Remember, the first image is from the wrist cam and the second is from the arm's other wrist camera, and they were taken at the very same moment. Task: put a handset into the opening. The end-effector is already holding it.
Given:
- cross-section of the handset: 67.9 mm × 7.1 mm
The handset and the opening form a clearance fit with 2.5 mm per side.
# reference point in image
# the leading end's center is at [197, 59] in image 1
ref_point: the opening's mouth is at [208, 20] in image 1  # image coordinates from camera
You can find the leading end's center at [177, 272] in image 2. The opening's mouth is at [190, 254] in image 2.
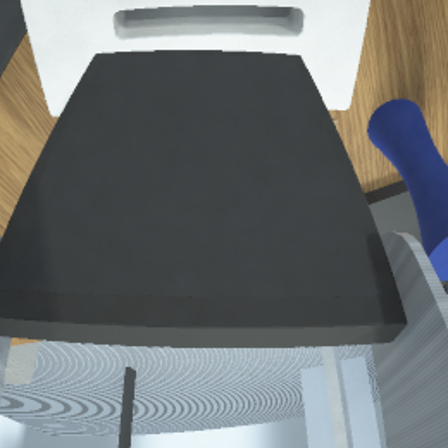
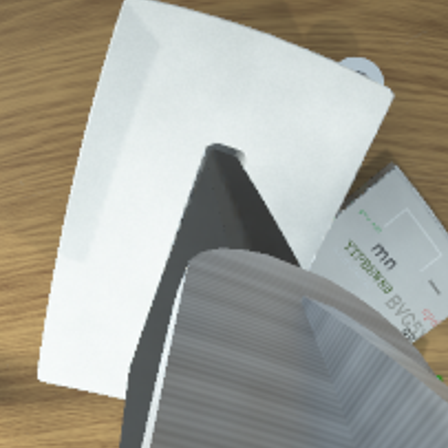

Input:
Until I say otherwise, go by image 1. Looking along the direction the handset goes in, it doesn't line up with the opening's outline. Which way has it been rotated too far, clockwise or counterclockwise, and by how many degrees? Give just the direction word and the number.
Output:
clockwise 2
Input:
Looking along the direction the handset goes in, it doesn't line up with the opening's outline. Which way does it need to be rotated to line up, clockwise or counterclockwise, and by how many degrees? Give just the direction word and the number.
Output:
counterclockwise 2
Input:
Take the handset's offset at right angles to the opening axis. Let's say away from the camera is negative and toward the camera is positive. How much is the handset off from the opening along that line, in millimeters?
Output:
-5.3 mm
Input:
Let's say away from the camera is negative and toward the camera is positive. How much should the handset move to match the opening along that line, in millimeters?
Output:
+5.3 mm
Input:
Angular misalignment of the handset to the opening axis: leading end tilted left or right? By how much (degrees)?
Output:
1° right
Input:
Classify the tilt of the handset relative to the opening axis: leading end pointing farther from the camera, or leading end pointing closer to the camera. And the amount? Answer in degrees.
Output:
0°
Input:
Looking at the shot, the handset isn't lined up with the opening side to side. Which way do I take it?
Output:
Right
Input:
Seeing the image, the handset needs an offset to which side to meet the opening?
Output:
The right
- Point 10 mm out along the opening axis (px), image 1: [209, 28]
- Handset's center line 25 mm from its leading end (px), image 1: [196, 94]
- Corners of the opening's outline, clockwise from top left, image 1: [111, 11], [305, 8], [302, 36], [115, 39]
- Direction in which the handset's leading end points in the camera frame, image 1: [0.02, -0.77, 0.64]
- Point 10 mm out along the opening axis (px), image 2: [190, 266]
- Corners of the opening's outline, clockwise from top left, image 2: [209, 140], [250, 153], [174, 351], [140, 343]
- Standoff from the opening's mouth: 27.2 mm
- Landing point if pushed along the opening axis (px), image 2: [177, 238]
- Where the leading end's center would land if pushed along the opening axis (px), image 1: [197, 32]
